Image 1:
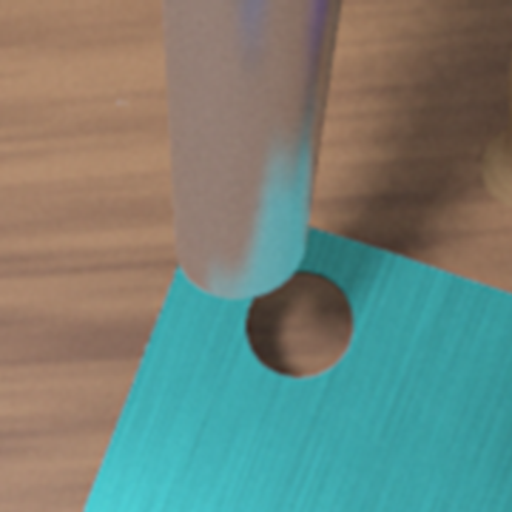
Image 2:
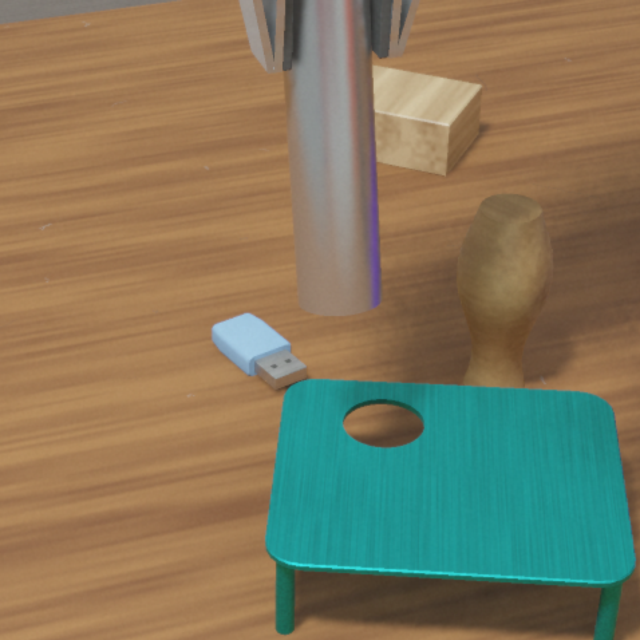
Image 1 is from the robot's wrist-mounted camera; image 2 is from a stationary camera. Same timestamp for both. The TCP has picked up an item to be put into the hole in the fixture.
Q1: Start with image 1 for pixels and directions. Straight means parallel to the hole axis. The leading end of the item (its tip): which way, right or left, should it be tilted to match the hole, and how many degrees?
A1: Left, 3°
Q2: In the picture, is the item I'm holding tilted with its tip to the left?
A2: No
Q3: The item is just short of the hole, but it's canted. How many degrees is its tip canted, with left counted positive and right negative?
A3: -3°
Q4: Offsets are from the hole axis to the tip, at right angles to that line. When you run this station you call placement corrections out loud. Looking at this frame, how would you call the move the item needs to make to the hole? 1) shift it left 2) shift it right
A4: 2
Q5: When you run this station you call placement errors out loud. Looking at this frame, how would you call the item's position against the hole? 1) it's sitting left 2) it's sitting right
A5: 1
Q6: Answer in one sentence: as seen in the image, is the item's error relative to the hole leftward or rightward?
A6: Its error is leftward.
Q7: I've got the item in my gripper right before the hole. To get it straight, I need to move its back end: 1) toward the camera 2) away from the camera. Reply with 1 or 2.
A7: 1
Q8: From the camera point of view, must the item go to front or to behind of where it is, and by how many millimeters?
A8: To behind, 3.6 mm
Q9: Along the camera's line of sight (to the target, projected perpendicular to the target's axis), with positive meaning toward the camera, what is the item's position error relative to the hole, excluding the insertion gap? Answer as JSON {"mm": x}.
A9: {"mm": 3.6}
